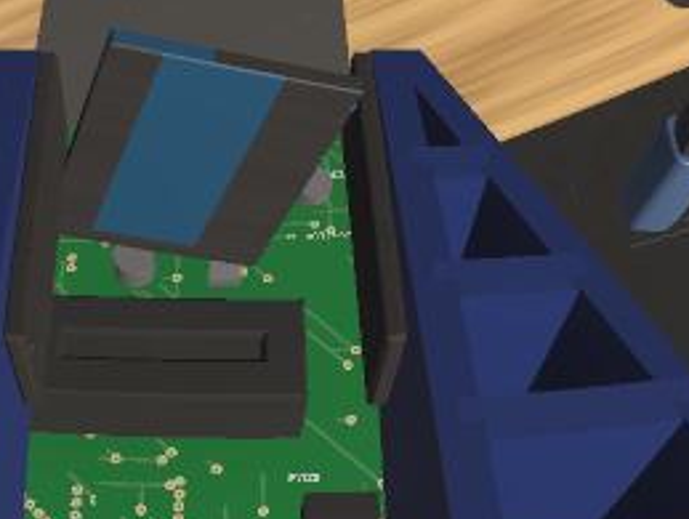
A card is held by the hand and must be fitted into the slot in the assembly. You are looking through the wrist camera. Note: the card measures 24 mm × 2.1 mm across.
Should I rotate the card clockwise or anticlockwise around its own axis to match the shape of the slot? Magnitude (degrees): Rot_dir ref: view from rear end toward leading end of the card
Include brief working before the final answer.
Across its leading end, its midline runs from [43, 224] to [253, 259]
Matched to the slot, that would run from [43, 223] to [253, 261]
So it's rolled about 1° anticlockwise
=> 1° clockwise
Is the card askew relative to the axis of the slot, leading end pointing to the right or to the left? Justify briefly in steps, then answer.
Leading end at [150, 243]
30 mm back along its center line: [233, 74]
If it were straight, that would be at [138, 66]
The difference has a component of 95.0 px to the right
At about 10.99 px/mm, that's 95.0 / 10.99 = 8.6 mm
Its rear end leans asin(8.6 / 30) = 17° that way, so its leading end points to the left
=> Left
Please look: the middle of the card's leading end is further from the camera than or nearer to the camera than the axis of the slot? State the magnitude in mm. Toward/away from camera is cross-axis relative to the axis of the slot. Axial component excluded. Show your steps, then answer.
Leading end at [150, 243], slot at [162, 345]
Gap along the axis ≈ 23.0 mm
Pushed straight in, it lands at [157, 338]
Its miss has a component of 7.2 px further from the camera
Scale that way ≈ 6.86 px/mm
Offset = 7.2 / 6.86 = 1.0 mm
=> 1.0 mm further
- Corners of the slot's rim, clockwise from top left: [64, 330], [261, 334], [262, 357], [62, 353]
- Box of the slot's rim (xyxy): [62, 330, 262, 357]
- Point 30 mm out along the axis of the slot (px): [153, 216]
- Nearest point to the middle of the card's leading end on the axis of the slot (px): [155, 251]
